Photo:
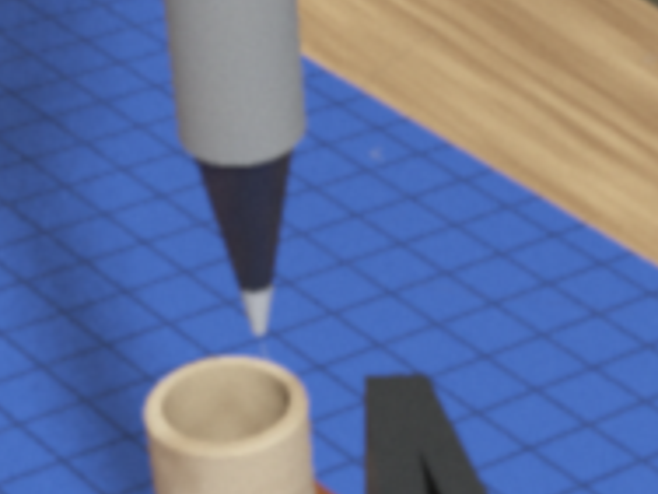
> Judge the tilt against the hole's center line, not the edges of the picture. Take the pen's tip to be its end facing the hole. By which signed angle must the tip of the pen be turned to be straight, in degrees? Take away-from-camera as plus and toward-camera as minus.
-2°
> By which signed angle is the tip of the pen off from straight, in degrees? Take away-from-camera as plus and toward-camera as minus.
+2°
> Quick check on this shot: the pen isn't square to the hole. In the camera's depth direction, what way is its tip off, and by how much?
Away from the camera, 2°
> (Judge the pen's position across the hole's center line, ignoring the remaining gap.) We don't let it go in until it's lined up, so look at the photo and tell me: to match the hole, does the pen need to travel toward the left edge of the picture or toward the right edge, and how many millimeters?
Toward the left edge, 3.6 mm
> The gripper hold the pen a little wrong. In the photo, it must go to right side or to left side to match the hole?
Left side
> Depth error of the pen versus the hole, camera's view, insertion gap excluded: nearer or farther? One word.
farther
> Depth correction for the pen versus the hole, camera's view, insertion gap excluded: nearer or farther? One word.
nearer
